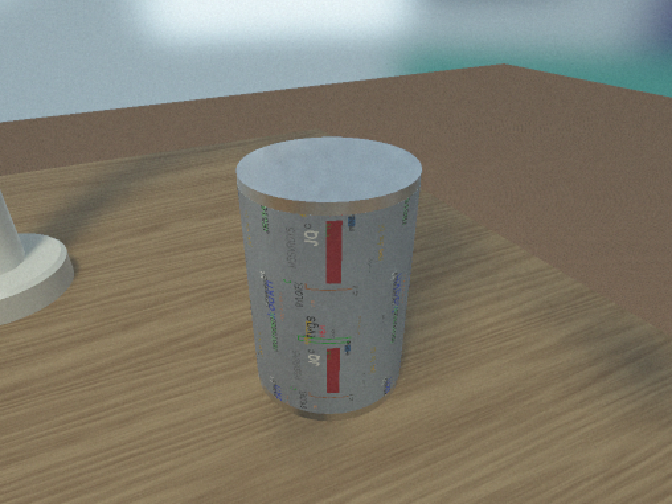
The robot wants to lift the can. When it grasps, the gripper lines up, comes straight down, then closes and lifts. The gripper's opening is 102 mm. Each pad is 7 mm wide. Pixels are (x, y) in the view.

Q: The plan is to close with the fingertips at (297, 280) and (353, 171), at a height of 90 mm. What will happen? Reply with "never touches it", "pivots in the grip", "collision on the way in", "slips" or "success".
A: success
